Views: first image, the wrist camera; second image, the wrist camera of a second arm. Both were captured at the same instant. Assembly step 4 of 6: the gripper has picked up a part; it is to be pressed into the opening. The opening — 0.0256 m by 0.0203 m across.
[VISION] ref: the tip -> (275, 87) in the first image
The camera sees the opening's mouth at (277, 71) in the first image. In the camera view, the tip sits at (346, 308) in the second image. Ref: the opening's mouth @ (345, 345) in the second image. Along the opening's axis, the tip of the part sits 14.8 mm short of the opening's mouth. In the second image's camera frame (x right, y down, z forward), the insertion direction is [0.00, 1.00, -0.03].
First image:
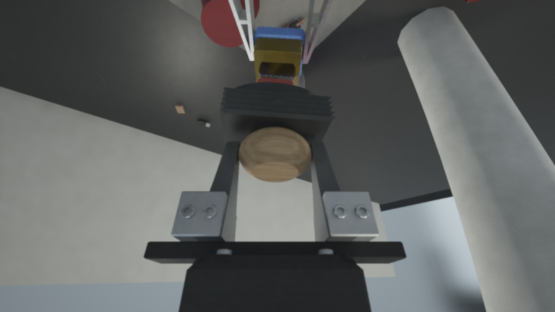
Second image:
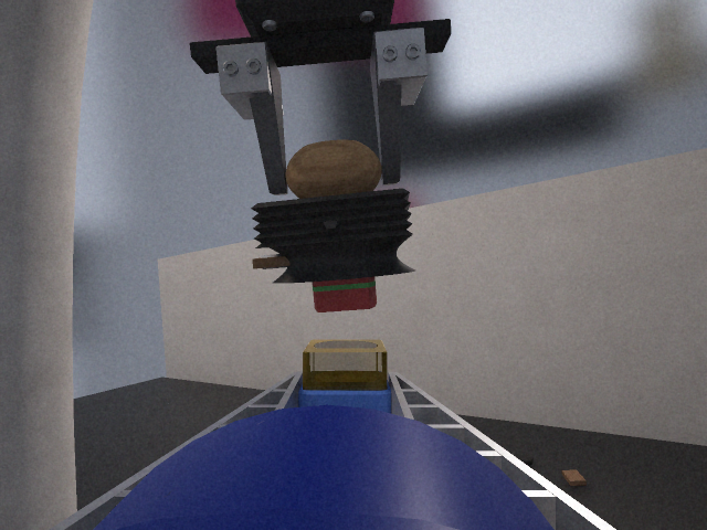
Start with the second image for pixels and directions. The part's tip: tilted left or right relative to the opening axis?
Right
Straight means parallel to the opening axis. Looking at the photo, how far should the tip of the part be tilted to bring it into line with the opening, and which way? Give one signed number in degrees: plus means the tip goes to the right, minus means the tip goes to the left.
-5.3°
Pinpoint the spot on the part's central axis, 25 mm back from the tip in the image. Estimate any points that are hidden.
(340, 245)
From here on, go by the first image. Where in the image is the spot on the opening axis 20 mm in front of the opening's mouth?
(274, 93)
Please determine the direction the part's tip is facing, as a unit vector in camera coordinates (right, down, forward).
[0.00, -0.84, 0.55]
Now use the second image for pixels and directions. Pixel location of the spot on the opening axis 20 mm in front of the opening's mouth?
(345, 295)
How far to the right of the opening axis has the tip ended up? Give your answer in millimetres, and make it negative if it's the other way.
0.2
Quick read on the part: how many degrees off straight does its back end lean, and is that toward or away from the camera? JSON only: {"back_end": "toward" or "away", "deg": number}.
{"back_end": "toward", "deg": 4.5}
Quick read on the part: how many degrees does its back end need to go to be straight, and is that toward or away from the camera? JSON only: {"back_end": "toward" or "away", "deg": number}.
{"back_end": "away", "deg": 4.5}
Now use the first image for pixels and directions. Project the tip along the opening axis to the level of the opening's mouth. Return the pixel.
(277, 72)
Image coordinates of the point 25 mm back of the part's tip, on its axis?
(275, 115)
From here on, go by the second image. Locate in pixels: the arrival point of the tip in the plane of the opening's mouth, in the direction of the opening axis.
(346, 345)
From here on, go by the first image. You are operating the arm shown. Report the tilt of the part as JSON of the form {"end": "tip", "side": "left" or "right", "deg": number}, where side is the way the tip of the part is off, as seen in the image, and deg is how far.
{"end": "tip", "side": "left", "deg": 4.7}
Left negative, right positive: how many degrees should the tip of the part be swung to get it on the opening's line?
4.7°
